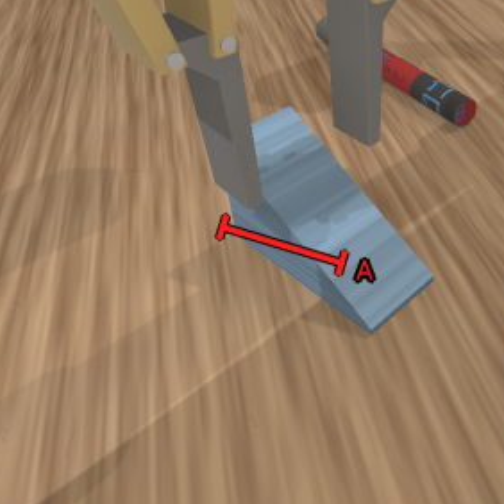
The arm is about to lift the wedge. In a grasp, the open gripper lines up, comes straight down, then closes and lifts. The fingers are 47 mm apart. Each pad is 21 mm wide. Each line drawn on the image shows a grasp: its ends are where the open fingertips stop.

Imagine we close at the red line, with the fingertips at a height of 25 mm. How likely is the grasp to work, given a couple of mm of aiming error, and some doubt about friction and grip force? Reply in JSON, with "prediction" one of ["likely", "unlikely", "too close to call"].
{"prediction": "unlikely"}
